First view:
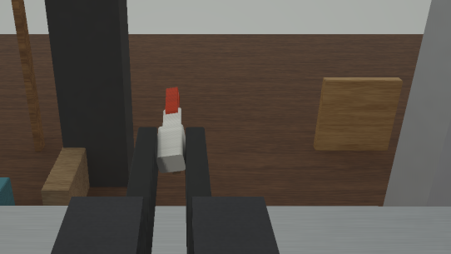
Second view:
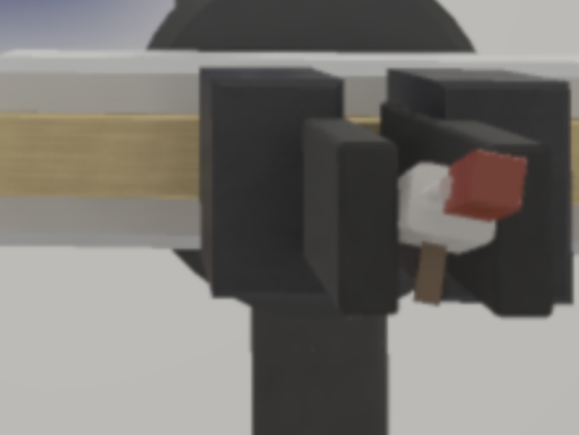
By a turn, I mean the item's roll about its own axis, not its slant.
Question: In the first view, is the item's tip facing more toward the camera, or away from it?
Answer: away
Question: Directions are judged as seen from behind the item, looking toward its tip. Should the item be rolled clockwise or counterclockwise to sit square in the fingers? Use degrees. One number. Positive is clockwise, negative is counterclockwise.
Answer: 10
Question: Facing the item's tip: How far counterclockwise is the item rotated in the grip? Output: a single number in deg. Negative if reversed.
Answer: -10
